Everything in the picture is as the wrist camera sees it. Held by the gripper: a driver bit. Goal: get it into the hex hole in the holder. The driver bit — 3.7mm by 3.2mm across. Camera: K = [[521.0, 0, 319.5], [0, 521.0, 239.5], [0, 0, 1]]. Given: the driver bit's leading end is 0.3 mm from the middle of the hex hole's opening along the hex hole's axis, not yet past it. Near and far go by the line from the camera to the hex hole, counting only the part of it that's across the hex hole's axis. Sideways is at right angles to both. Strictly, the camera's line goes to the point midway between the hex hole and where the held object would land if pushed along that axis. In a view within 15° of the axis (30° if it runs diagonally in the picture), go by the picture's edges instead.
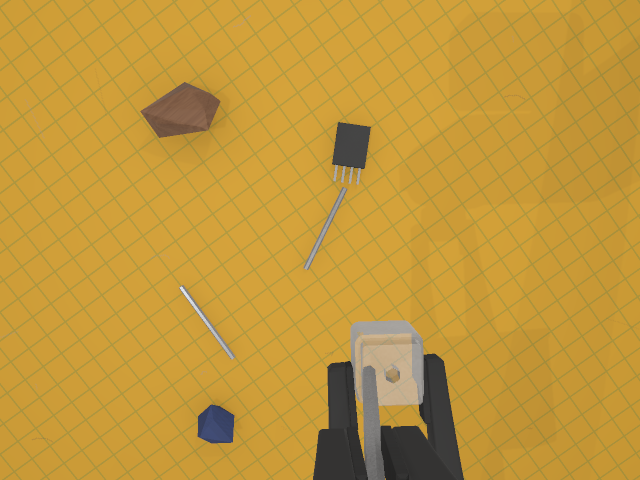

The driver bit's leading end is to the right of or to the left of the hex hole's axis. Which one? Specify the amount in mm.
Left, 5.6 mm

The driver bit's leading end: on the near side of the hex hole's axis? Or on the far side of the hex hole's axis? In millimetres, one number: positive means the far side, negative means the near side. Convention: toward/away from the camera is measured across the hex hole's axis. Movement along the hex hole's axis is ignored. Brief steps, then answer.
Tip at (368, 371), hex hole at (393, 375)
Gap along the axis ≈ 0.3 mm
Pushed straight in, it lands at (368, 370)
Its miss has a component of 14.1 px to the near side
Scale that way ≈ 3.6 px/mm
Offset = 14.1 / 3.6 = 3.9 mm
=> -3.9

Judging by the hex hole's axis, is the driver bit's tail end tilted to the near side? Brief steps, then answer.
Tip at (368, 371)
30 mm back along its center line: (371, 424)
If it were straight, that would be at (384, 415)
The difference has a component of 4.0 px to the far side
At about 4.56 px/mm, that's 4.0 / 4.56 = 0.9 mm
Its tail end leans asin(0.9 / 30) = 2° that way, so its tip points to the near side
=> No

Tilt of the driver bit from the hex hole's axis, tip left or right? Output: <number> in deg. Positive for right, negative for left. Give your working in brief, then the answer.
Tip at (368, 371)
30 mm back along its center line: (371, 424)
If it were straight, that would be at (384, 415)
The difference has a component of 15.6 px left
At about 4.68 px/mm, that's 15.6 / 4.68 = 3.3 mm
Its tail end leans asin(3.3 / 30) = 6° that way, so its tip points right
=> 6

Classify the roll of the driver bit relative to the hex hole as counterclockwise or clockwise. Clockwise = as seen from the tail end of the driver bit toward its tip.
Clockwise

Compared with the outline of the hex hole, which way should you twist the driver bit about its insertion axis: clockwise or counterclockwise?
Twist it counterclockwise.
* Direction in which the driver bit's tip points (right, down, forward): [0.07, -0.13, 0.99]
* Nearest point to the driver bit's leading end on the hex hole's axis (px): (393, 376)
